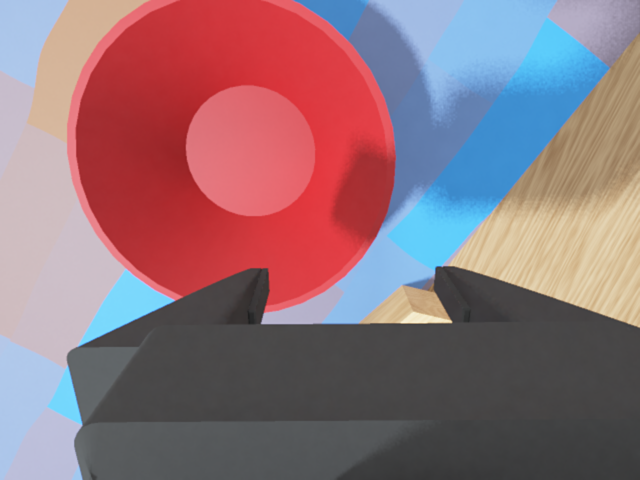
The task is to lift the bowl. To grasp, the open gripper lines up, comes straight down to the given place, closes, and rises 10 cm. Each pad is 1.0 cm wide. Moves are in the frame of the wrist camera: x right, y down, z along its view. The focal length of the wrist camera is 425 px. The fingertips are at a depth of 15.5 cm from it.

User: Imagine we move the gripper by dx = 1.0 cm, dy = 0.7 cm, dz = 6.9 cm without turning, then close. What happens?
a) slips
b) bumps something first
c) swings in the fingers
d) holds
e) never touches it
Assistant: b

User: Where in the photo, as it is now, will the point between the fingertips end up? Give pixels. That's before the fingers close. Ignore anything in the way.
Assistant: (361, 280)

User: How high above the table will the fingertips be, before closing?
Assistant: 2.5 cm
